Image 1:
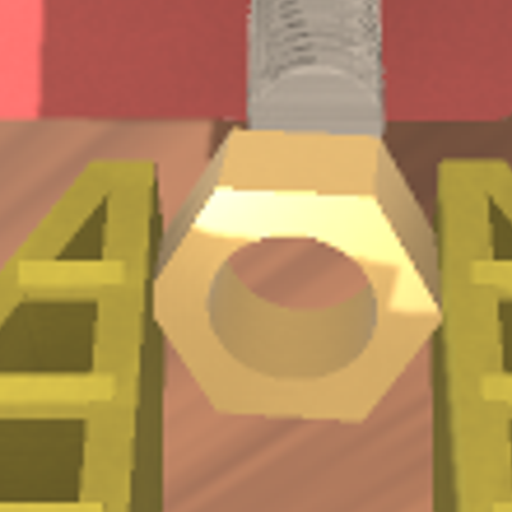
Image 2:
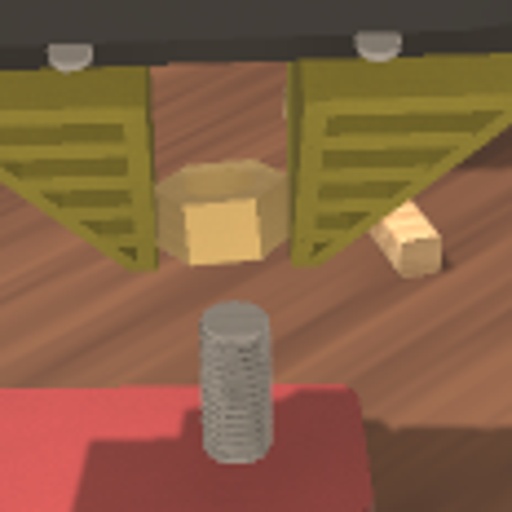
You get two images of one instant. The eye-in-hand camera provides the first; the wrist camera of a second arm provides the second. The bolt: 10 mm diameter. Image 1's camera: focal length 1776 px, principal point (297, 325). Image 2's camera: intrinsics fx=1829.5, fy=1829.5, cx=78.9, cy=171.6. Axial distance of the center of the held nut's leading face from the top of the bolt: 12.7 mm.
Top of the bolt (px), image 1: (316, 125)
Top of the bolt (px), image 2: (234, 319)
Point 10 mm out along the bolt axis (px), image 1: (317, 215)

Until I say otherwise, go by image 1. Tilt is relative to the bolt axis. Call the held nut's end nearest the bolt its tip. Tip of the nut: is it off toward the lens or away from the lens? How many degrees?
Away from the lens, 11°

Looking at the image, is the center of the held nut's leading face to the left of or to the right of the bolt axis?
Left
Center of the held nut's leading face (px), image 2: (225, 241)
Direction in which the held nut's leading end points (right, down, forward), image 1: [0.08, -0.53, 0.85]
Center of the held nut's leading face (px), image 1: (303, 241)
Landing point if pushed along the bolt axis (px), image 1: (302, 126)
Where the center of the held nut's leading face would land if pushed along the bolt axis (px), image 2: (227, 319)
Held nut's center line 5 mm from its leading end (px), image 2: (222, 206)
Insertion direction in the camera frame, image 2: [0.06, 0.87, 0.49]

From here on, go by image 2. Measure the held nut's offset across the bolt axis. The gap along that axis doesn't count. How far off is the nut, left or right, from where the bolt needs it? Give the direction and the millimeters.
1 mm left

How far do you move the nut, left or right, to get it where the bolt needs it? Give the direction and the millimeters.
1 mm right

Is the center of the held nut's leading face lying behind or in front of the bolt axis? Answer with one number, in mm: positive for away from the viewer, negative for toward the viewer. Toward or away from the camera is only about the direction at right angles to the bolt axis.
0
